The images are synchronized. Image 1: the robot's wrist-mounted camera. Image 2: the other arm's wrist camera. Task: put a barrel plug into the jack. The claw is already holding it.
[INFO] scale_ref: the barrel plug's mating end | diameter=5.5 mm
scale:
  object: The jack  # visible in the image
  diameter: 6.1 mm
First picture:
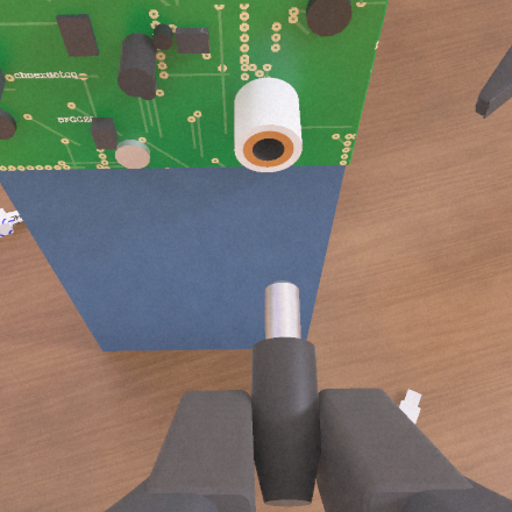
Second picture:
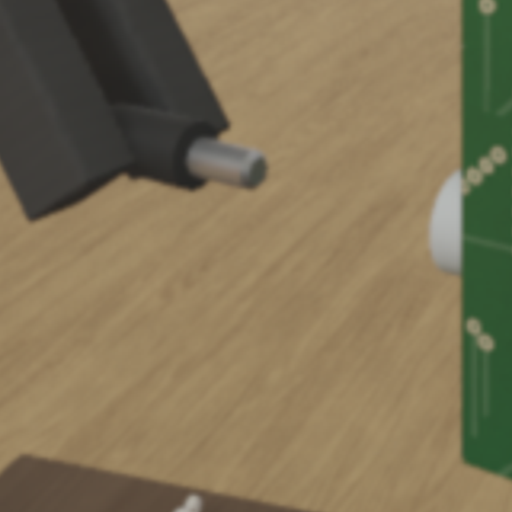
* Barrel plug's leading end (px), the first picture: [281, 286]
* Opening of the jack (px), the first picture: [268, 149]
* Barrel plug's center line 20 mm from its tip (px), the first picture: [285, 408]
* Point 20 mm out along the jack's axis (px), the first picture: [272, 238]
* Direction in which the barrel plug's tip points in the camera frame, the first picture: [0.01, -0.88, 0.47]
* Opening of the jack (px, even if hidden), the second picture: [458, 221]
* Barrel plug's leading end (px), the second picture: [258, 171]
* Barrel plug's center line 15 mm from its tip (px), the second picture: [175, 151]
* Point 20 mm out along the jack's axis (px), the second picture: [324, 189]
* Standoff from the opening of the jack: 29.9 mm
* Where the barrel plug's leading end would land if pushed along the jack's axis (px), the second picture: [453, 217]
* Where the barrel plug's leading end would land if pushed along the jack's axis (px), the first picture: [274, 146]
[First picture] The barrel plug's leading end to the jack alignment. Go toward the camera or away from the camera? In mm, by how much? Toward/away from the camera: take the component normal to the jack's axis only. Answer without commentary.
0.7 mm away
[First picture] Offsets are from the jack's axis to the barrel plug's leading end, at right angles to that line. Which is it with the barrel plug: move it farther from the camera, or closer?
Move it farther from the camera, 0.7 mm.
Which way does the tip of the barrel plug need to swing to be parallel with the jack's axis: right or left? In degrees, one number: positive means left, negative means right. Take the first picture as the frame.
1
